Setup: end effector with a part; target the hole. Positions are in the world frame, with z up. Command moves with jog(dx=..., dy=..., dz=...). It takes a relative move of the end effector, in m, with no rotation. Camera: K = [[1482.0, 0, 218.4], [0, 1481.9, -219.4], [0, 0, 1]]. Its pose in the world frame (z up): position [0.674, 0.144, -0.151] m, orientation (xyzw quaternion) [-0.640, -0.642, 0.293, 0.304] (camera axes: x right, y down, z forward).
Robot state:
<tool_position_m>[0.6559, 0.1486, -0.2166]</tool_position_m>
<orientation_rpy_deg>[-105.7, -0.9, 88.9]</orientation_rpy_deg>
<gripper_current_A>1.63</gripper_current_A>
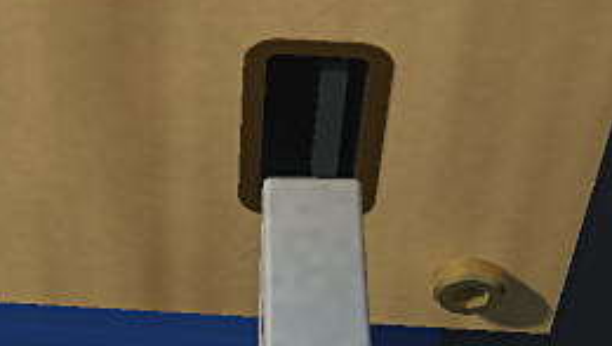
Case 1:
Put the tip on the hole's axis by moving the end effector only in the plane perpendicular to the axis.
jog(dx=0.0000, dy=0.0002, dz=-0.0002)
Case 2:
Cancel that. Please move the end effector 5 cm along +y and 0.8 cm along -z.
jog(dx=0.0000, dy=0.0500, dz=-0.0080)
